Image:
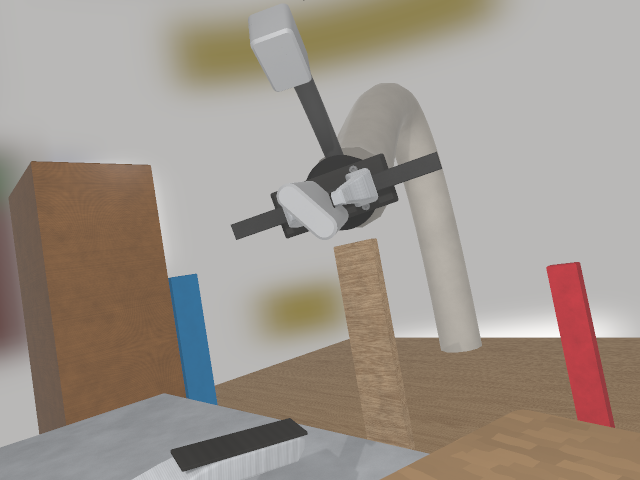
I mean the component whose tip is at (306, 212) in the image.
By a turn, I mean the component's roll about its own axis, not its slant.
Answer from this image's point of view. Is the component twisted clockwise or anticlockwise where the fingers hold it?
anticlockwise

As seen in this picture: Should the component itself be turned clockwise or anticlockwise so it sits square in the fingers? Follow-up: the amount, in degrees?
30° clockwise

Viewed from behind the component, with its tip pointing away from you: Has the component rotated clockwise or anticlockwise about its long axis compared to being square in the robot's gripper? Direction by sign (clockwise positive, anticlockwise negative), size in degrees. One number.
30

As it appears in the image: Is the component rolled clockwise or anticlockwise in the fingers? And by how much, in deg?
30° anticlockwise
